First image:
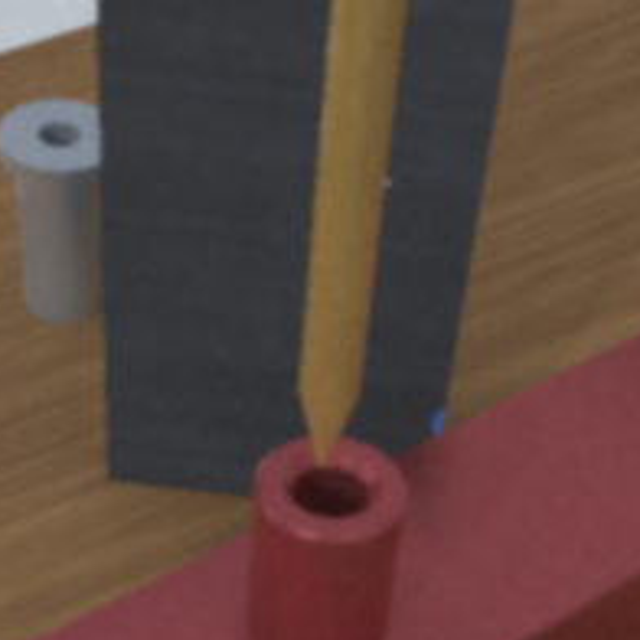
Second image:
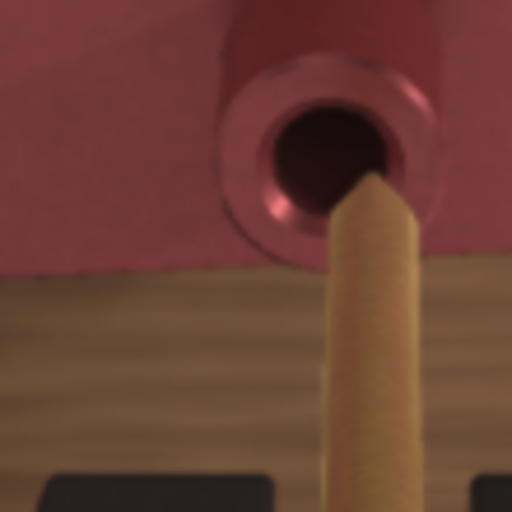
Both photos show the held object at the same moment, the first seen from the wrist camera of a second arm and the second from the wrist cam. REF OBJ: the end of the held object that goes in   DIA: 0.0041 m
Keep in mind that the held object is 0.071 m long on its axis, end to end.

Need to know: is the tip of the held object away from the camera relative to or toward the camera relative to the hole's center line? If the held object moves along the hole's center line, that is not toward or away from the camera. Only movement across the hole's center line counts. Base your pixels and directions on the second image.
toward
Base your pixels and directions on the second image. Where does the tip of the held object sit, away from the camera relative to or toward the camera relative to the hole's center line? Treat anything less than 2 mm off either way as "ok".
ok
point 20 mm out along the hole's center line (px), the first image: [358, 241]
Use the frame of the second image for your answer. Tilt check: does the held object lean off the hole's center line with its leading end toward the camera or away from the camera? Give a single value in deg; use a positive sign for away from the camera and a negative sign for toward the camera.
0.0
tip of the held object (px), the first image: [321, 461]
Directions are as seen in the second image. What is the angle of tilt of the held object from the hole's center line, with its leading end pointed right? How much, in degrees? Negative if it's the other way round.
0.0
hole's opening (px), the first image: [331, 484]
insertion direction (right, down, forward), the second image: [0.00, -0.53, 0.85]
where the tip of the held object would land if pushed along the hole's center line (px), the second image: [372, 148]
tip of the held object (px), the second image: [372, 178]
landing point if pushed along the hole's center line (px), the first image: [317, 502]
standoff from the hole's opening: 3.8 mm
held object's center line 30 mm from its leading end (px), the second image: [372, 466]
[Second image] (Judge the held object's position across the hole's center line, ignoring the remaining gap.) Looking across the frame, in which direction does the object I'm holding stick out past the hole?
To the right.
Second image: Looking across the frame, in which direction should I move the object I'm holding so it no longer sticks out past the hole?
To the left.
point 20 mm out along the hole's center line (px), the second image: [325, 344]
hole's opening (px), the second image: [330, 168]
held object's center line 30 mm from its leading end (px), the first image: [364, 45]
